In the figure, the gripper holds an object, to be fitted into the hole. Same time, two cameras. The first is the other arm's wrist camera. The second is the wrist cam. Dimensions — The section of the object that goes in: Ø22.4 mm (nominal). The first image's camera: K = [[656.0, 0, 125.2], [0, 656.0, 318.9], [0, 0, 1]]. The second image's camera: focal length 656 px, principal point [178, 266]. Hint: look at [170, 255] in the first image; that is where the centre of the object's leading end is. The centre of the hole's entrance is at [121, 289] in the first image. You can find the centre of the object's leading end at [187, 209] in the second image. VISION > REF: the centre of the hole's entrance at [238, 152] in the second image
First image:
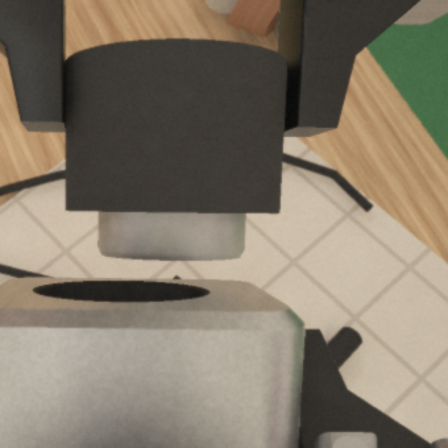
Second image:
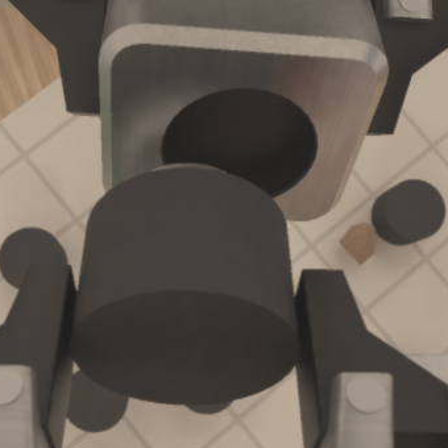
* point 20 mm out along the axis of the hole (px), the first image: [123, 142]
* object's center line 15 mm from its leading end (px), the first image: [172, 155]
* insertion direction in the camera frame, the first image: [-0.01, 0.99, 0.17]
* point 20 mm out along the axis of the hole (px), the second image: [243, 250]
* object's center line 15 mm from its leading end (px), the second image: [185, 282]
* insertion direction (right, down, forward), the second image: [0.02, -0.80, 0.60]
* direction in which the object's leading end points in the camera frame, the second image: [0.02, -0.80, 0.60]
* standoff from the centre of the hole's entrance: 0.42 cm
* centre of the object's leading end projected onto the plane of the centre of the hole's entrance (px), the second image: [187, 191]
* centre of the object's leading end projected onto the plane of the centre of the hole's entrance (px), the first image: [169, 282]
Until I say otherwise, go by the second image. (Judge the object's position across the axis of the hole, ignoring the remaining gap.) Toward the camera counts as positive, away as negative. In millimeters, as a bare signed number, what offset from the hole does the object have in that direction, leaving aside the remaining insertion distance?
-8.6
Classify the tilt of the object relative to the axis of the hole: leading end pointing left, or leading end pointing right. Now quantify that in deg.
0°
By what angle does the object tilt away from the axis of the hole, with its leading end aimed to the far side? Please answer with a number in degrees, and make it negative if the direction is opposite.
0
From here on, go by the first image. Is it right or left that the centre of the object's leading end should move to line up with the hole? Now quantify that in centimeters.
0.71 cm left
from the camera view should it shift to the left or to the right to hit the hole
to the left
